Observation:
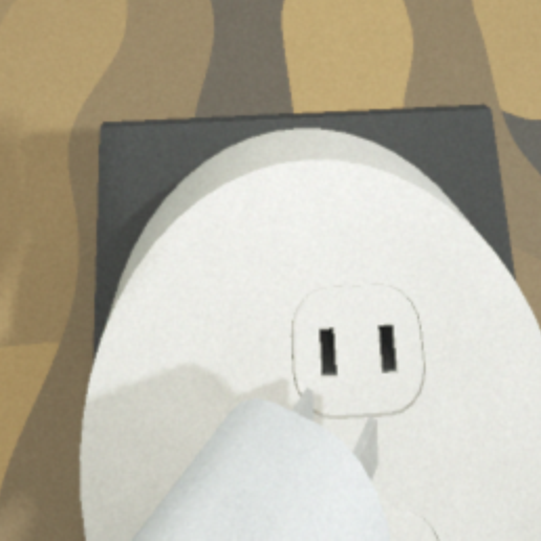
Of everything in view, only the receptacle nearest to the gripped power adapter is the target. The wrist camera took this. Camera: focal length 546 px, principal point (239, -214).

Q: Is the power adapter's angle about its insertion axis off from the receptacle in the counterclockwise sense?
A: No.
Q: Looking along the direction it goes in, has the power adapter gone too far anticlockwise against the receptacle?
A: No
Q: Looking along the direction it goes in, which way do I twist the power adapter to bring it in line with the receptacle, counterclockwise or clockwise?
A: Twist it 3.2° counterclockwise.
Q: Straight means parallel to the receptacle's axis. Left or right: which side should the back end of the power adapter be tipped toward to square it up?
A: Right
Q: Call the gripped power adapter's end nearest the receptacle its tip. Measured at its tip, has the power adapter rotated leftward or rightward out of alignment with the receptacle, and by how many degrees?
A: Rightward, 29.9°
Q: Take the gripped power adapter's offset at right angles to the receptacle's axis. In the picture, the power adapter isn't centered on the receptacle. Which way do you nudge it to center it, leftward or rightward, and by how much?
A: Rightward, 6.9 mm
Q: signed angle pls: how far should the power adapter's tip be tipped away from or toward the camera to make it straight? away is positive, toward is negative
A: -11.6°
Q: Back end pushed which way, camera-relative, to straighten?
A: Away from the camera.
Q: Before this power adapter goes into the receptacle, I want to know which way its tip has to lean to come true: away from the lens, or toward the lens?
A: Toward the lens
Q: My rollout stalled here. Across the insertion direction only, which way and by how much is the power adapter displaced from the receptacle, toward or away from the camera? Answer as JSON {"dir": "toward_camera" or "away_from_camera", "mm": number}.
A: {"dir": "away_from_camera", "mm": 3.3}
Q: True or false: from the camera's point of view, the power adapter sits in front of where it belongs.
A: False
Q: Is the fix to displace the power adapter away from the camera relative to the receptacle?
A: No
